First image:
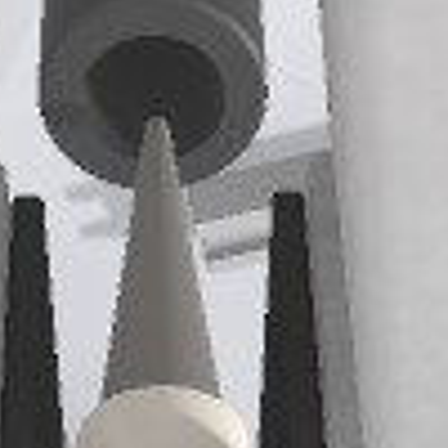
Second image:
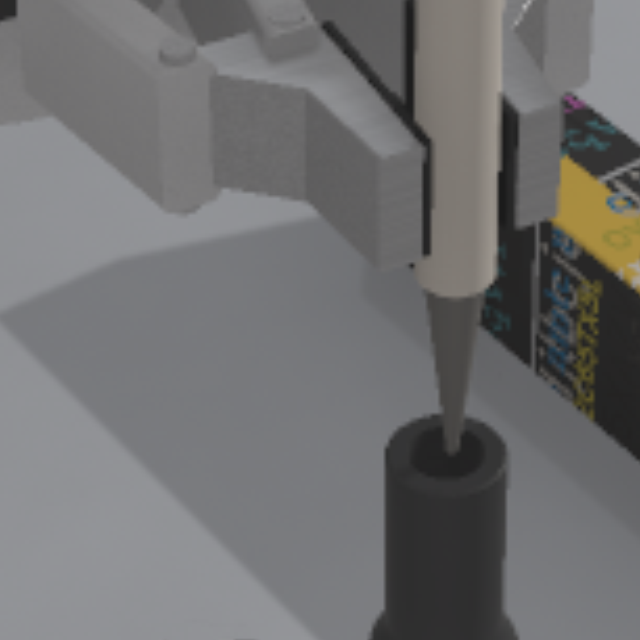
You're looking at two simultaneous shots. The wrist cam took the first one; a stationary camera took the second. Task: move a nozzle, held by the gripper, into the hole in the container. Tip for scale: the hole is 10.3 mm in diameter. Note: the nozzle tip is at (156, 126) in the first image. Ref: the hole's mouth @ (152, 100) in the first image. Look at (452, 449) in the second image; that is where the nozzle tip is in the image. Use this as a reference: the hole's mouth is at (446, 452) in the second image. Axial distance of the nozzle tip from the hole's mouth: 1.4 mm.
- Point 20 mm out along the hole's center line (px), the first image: (155, 298)
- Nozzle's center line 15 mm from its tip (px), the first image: (159, 272)
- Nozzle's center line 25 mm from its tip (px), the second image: (454, 303)
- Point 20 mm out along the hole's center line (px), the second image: (448, 336)
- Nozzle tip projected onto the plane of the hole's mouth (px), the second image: (452, 457)
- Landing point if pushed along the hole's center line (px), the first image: (156, 114)
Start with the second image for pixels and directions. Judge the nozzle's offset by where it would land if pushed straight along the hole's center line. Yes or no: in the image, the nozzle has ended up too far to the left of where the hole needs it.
No
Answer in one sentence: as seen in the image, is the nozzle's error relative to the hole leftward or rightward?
Its error is rightward.
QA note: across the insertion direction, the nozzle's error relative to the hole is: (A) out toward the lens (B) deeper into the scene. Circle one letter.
A
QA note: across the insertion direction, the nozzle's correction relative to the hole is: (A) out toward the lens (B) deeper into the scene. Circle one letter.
B
